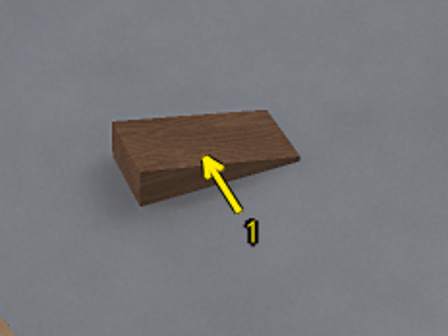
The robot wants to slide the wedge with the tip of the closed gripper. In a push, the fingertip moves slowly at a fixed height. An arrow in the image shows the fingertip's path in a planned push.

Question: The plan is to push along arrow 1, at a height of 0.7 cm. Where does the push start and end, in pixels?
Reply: From (238, 210) to (206, 158)

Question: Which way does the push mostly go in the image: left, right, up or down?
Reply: up

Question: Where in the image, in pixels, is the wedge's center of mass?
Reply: (186, 152)

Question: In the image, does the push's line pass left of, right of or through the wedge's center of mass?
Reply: Right of it

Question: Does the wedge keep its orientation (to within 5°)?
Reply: No
